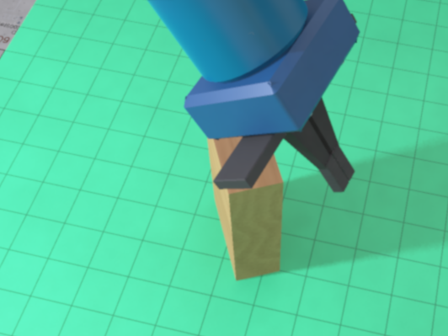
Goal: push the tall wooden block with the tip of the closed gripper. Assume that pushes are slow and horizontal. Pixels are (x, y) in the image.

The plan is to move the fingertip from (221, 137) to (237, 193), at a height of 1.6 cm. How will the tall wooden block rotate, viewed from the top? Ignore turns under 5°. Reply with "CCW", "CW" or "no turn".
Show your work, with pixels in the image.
In the image, it goes mostly down.
The center of mass is at (244, 192). Projected to the push's height, it's at (245, 221).
The push's line passes through the center of mass.
Pushing down, through the center of mass, slides it with almost no turn.
Answer: no turn
